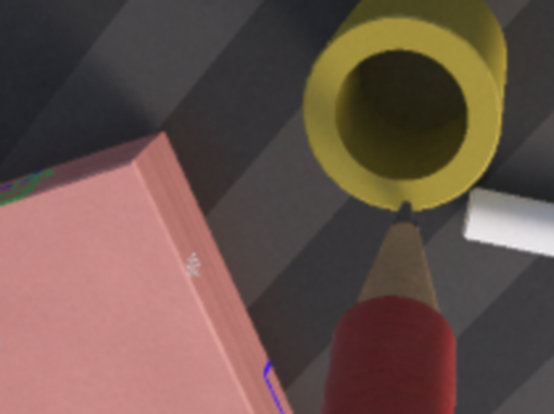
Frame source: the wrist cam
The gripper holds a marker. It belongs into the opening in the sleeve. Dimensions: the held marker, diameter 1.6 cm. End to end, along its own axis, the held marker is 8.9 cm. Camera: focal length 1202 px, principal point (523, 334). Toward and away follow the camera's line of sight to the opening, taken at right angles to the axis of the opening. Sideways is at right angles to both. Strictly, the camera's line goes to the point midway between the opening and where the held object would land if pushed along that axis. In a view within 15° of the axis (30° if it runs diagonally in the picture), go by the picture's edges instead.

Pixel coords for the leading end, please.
(406, 205)
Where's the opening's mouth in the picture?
(401, 116)
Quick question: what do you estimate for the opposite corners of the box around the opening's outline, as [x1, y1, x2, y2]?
[334, 49, 468, 180]
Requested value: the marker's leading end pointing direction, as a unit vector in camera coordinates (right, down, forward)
[-0.04, -0.58, 0.81]
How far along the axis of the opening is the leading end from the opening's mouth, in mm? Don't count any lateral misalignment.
0.3 mm
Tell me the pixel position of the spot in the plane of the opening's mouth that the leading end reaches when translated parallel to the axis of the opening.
(406, 204)
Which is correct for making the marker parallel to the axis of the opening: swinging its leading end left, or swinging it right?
Right
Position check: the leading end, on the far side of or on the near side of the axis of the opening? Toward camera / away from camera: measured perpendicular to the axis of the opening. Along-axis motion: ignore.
Far side
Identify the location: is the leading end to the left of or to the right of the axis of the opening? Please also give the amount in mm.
Right, 5.0 mm
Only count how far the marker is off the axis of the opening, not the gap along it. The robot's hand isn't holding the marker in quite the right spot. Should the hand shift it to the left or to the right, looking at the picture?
It should shift it to the left.
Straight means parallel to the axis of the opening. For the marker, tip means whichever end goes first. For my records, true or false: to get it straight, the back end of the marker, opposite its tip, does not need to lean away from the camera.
True
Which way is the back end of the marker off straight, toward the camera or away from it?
Away from the camera, by 9°.
